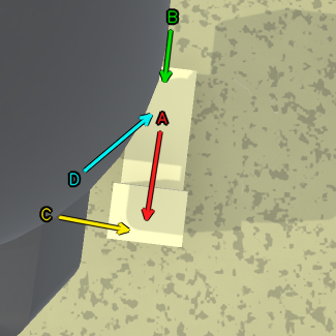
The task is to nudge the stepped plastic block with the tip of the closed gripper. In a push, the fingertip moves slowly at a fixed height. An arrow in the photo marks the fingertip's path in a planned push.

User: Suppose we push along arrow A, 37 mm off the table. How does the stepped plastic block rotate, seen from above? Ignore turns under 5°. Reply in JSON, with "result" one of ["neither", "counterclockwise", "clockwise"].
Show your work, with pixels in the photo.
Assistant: The push goes from [160, 132] to [146, 218].
In the photo, it goes mostly down.
The center of mass is at [153, 171].
The push's line passes through the center of mass.
Pushing down, through the center of mass, slides it with almost no turn.
Answer: {"result": "neither"}
